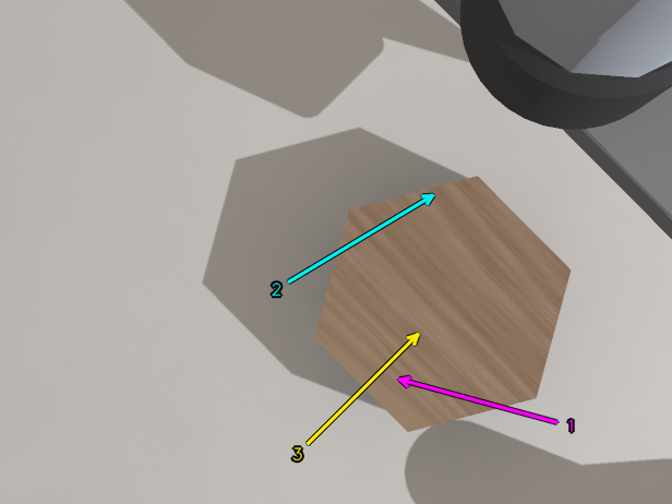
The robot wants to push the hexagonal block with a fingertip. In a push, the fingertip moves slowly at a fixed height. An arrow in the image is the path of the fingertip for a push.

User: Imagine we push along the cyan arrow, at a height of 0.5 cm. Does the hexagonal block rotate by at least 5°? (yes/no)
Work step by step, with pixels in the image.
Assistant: The push goes from (289, 281) to (432, 195).
In the image, it goes mostly right.
The center of mass is at (442, 301).
The push's line passes above the center of mass.
Pushing right, above the center of mass, turns it clockwise.
Answer: yes
